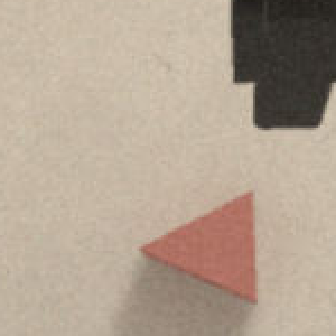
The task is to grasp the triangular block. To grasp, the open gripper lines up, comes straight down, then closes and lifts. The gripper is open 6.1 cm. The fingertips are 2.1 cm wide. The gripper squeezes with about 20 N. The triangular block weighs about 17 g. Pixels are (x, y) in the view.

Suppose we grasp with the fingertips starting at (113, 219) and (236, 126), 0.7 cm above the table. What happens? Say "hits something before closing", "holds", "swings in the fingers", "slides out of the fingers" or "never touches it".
never touches it
